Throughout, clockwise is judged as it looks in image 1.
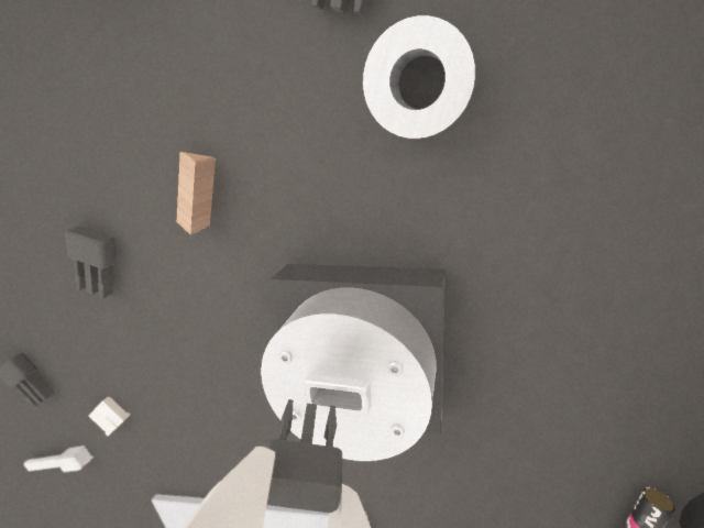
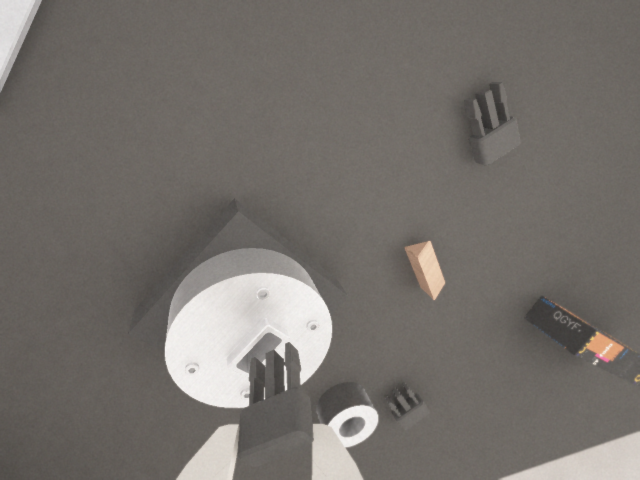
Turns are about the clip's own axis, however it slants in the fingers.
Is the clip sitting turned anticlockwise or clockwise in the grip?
anticlockwise
